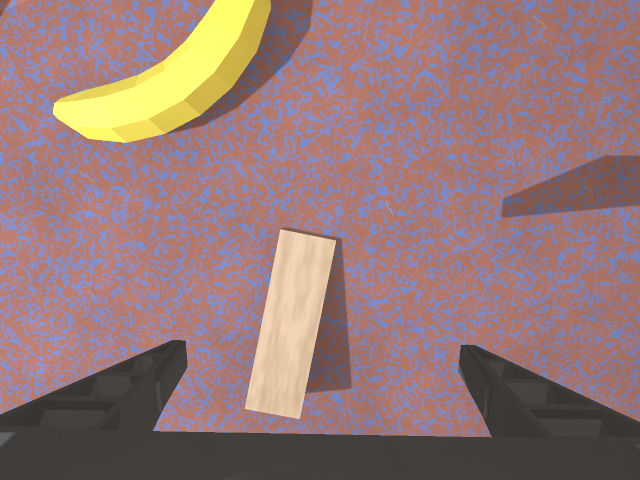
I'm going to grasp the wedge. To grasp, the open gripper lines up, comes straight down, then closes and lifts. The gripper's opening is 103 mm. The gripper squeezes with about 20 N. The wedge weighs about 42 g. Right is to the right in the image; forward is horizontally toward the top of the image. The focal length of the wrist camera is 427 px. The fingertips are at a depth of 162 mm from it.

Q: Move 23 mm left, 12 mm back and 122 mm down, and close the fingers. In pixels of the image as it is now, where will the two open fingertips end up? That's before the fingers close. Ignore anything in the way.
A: (210, 275) and (366, 277)

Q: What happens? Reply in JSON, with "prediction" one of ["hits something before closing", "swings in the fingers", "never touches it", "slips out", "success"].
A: {"prediction": "success"}

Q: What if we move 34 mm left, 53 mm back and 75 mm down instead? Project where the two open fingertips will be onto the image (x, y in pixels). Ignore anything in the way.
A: (177, 369) and (354, 372)

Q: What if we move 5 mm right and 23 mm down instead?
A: (214, 326) and (453, 330)

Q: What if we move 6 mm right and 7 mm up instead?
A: (196, 363) and (480, 368)

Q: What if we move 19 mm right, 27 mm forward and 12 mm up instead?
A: (225, 300) and (533, 305)

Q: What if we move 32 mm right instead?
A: (270, 353) and (544, 358)

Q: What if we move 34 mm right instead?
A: (277, 354) and (550, 358)

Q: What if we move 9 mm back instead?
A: (188, 374) and (457, 378)
